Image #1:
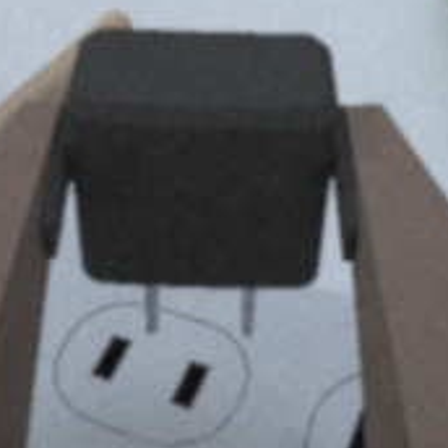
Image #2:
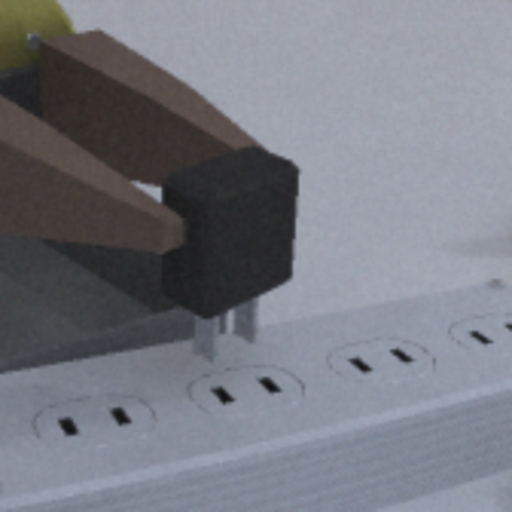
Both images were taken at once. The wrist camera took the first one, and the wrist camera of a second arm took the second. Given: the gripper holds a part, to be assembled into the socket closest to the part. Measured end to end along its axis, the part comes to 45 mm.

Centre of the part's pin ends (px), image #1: (200, 319)
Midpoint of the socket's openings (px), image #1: (150, 371)
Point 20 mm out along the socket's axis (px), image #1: (136, 301)
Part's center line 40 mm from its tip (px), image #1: (202, 102)
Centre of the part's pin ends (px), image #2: (225, 348)
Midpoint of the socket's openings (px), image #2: (246, 390)
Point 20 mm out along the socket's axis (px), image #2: (248, 315)
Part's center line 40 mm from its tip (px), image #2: (231, 190)
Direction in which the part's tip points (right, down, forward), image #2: [-0.04, 0.89, 0.46]
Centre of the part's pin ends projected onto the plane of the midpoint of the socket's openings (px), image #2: (224, 402)
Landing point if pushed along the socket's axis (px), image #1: (205, 368)
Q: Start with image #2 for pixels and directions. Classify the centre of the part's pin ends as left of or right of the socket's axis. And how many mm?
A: Left, 5 mm
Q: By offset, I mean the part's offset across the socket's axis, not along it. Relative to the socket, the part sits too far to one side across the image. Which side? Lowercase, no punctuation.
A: left
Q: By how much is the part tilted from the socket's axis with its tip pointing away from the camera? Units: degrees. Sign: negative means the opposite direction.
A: 6
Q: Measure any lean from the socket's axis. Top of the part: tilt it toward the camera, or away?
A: Away
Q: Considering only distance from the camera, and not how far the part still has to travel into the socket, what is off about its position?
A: It is too close to the camera
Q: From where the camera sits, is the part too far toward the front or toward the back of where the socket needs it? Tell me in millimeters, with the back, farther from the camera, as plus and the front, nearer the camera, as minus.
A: -6 mm
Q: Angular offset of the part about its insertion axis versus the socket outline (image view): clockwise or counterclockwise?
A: counterclockwise
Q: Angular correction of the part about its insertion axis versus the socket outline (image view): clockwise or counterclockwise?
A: clockwise
